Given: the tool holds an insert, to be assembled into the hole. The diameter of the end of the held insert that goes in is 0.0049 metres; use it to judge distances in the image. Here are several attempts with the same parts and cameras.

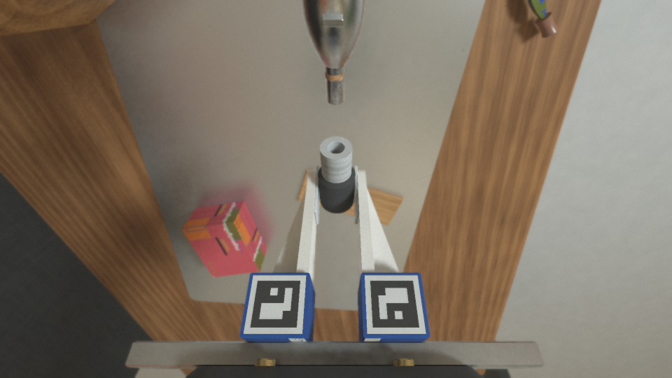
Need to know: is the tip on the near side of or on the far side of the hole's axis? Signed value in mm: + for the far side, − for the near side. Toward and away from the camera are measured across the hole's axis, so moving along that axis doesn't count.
0
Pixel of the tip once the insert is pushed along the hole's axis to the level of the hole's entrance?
(336, 147)
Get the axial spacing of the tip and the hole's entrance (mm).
18

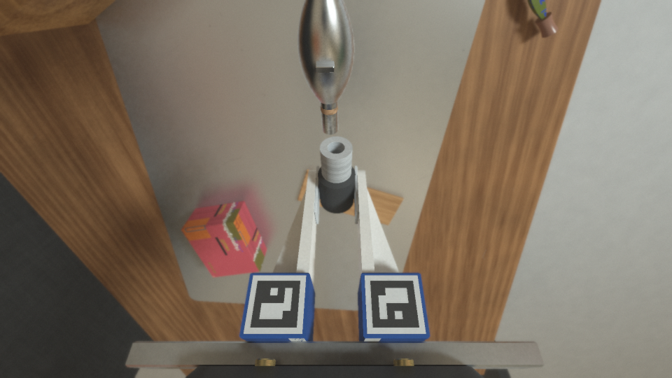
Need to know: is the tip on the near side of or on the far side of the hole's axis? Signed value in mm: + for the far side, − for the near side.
-1
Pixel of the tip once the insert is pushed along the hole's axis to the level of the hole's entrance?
(331, 150)
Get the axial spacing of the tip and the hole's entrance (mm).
9

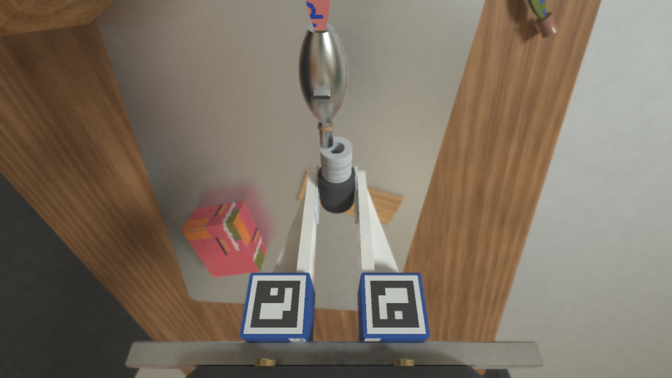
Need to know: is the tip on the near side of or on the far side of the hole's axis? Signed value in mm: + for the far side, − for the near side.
+2
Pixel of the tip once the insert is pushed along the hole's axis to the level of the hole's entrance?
(326, 144)
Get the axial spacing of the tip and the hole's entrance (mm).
0

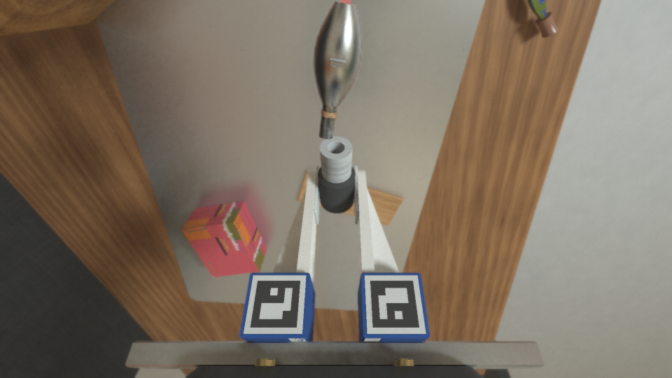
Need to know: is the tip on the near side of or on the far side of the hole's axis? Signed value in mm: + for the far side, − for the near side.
+2
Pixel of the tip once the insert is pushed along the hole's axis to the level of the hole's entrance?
(326, 144)
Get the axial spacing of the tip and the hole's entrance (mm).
4

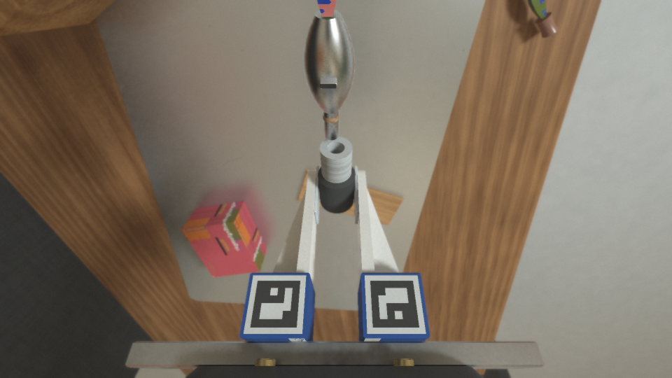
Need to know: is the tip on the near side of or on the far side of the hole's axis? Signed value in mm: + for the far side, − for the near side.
+3
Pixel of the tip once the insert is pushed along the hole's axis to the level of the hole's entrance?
(331, 141)
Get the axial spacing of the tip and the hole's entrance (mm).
3

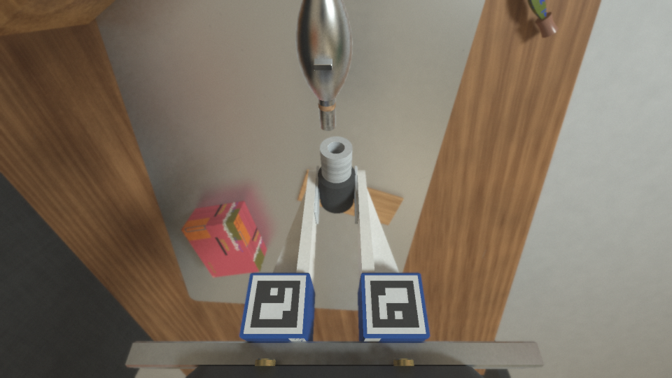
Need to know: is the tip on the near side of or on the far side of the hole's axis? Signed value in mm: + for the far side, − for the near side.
0
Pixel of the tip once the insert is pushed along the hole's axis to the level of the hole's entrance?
(328, 148)
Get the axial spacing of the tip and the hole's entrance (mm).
9

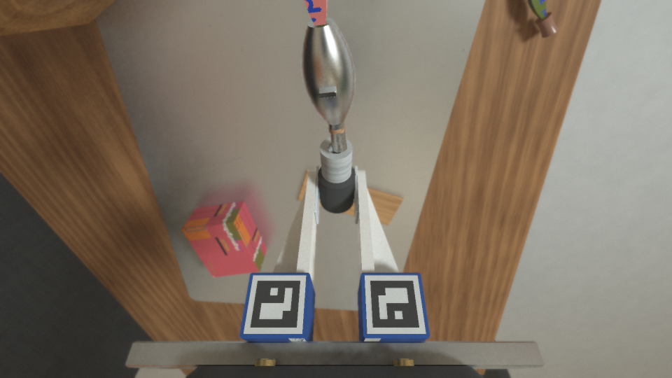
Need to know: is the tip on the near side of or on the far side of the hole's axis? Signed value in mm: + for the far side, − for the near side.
-3
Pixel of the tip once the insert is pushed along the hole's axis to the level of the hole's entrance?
(340, 153)
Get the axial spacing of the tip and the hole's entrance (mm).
3

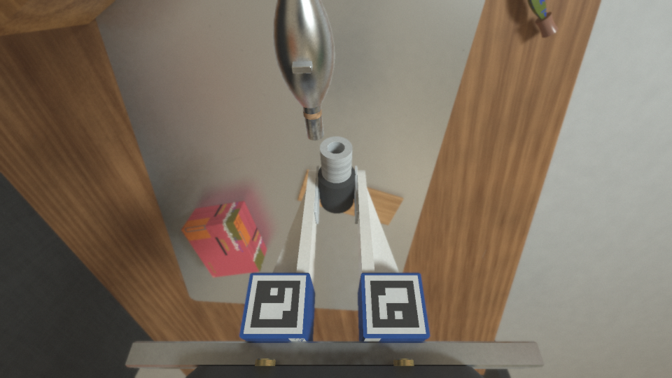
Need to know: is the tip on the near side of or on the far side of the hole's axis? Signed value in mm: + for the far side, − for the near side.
-6
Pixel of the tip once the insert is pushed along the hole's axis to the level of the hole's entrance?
(317, 161)
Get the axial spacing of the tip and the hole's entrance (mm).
11
